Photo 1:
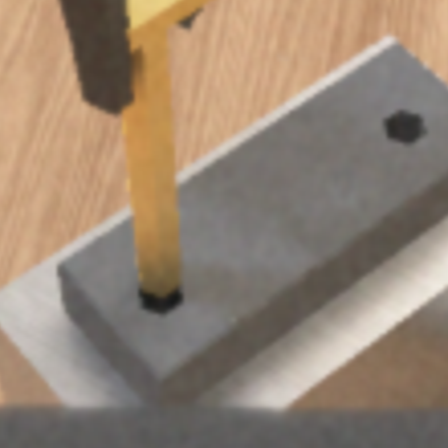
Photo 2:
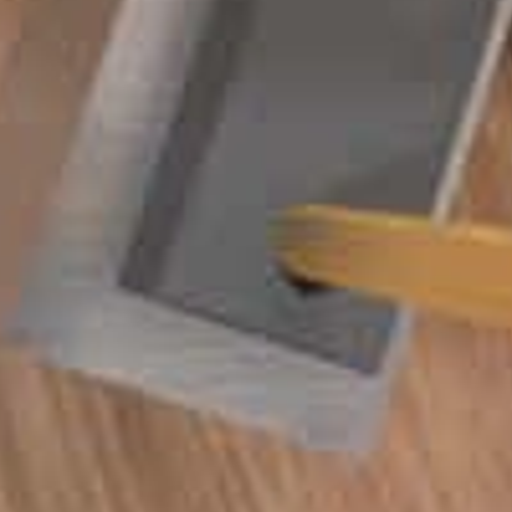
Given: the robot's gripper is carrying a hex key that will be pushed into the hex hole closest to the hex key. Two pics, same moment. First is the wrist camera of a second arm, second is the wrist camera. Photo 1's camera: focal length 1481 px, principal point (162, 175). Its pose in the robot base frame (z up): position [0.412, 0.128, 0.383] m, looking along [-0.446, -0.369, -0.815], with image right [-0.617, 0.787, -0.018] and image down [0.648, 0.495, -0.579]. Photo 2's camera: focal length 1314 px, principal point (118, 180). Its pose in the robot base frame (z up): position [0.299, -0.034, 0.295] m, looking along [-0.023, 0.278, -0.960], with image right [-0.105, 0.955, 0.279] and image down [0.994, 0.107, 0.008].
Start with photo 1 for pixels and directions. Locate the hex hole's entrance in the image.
(160, 295)
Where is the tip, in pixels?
(160, 277)
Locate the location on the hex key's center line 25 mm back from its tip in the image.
(154, 205)
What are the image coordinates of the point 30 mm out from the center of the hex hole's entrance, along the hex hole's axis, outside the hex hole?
(157, 205)
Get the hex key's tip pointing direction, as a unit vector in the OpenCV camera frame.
[0.04, 0.56, 0.82]
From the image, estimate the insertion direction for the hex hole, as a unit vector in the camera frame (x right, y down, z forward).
[0.02, 0.58, 0.82]
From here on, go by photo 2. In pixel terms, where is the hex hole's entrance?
(314, 262)
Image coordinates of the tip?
(300, 238)
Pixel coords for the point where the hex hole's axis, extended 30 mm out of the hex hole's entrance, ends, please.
(436, 282)
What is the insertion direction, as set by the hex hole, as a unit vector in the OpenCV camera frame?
[-0.28, -0.01, 0.96]
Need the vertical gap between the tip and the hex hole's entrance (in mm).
0.3
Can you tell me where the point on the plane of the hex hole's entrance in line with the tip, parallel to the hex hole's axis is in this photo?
(299, 238)
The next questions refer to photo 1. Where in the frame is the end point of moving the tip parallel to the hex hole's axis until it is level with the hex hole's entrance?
(160, 278)
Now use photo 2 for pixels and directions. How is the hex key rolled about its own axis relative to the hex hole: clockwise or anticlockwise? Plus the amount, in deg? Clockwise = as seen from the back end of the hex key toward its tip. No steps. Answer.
0 degrees
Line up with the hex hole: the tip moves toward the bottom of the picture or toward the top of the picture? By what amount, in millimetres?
2.7 mm down
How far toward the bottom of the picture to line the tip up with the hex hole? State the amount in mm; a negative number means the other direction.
+2.7
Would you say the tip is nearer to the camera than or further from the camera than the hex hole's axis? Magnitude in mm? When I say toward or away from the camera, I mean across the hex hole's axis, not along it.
2.5 mm nearer
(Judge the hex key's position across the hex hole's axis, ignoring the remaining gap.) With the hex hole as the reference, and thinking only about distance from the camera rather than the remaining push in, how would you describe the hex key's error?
Closer to the camera than the target
